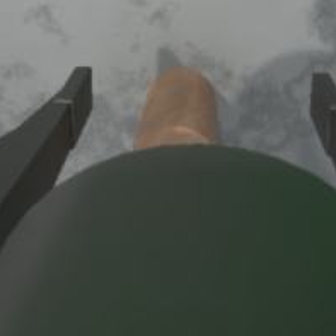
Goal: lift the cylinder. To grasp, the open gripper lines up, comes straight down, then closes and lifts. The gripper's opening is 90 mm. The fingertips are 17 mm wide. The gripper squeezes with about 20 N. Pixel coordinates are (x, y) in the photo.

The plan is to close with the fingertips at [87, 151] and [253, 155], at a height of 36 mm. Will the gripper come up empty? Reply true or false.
false
